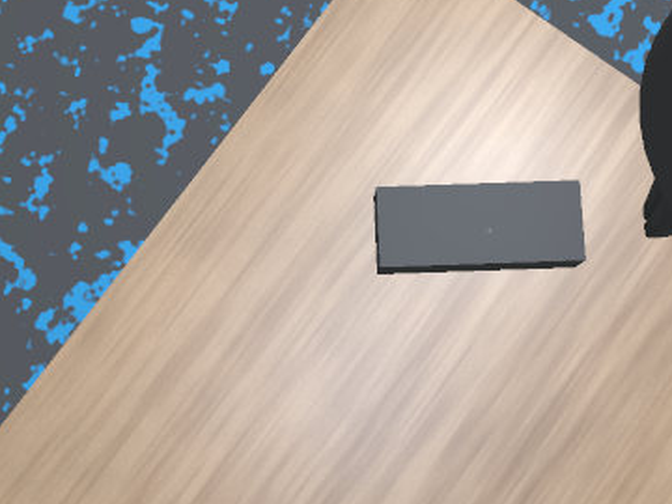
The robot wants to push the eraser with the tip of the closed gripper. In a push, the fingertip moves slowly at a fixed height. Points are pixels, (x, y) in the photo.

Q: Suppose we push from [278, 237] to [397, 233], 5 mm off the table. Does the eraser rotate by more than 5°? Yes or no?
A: No
